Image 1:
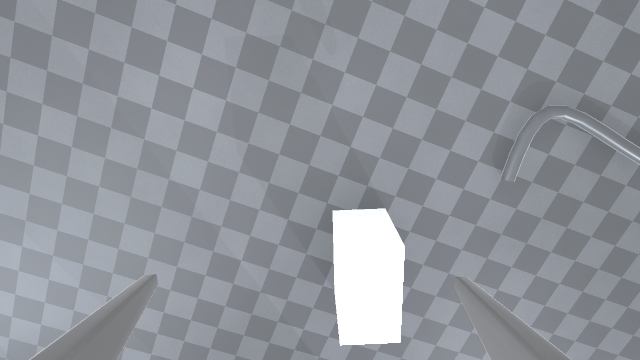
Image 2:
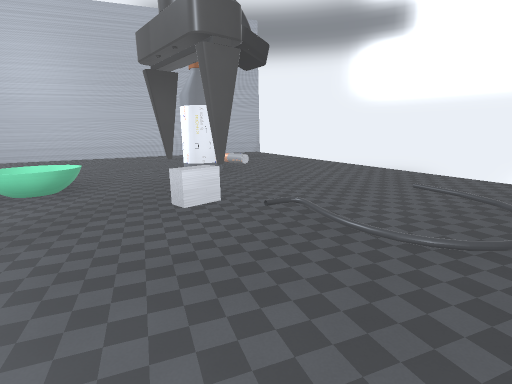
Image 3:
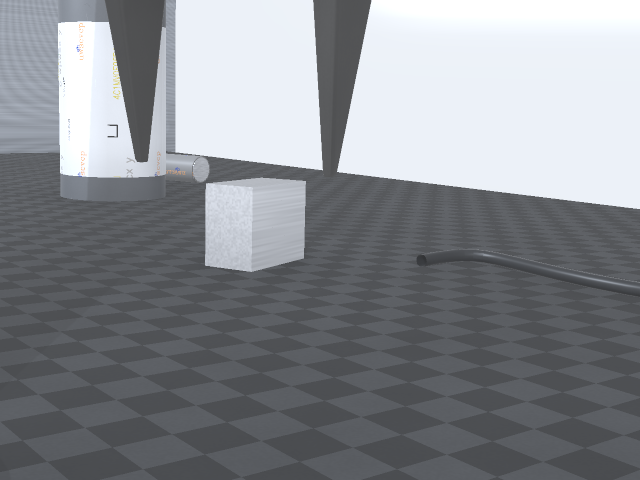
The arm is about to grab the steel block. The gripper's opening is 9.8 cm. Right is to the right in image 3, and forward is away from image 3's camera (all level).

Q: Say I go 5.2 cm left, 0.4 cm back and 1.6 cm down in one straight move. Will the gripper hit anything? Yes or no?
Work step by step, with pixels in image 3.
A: Path of the gripper's tip: (229, 168) to (105, 203)
Height above the table: 3.6 cm to 2.1 cm
After 2.2 cm, a finger hits the steel block at (270, 184).
Answer: Yes
